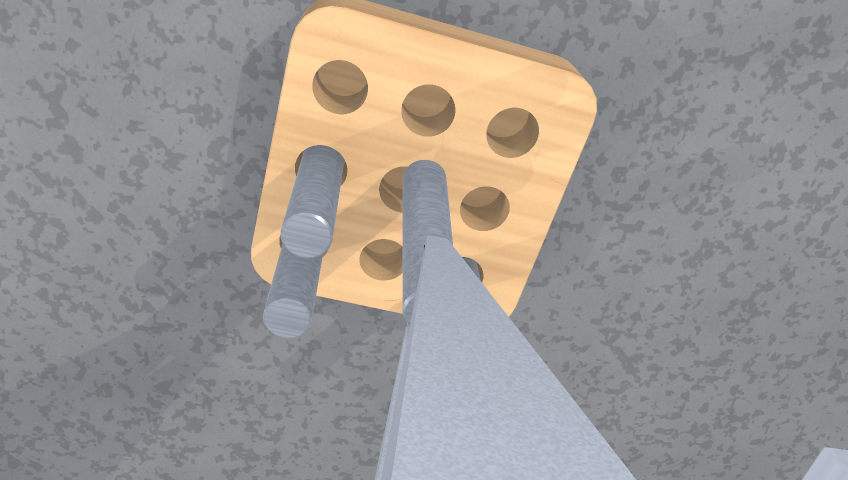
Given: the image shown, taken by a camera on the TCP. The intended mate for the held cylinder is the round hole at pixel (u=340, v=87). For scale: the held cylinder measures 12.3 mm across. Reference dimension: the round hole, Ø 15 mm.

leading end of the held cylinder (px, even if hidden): [424, 177]
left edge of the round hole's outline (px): [312, 86]
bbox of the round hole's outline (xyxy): [312, 60, 367, 114]
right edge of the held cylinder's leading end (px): [444, 178]
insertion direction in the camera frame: [-0.04, -0.49, 0.87]
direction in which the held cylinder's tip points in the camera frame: [-0.02, -0.58, 0.81]
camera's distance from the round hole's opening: 19.0 cm
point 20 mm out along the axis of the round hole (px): [335, 111]
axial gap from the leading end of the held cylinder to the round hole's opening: 6 mm
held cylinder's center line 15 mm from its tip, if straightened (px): [426, 201]
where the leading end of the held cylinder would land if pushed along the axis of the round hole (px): [423, 169]
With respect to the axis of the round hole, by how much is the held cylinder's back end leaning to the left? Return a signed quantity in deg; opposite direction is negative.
1
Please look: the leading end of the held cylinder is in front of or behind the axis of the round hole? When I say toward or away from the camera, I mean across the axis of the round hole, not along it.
behind
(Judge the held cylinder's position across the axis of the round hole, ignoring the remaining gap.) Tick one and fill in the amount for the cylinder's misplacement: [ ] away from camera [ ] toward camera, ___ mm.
Away from camera, 23 mm
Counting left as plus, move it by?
24 mm
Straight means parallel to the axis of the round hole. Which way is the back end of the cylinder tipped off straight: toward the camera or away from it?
The back end is tipped away from the camera.
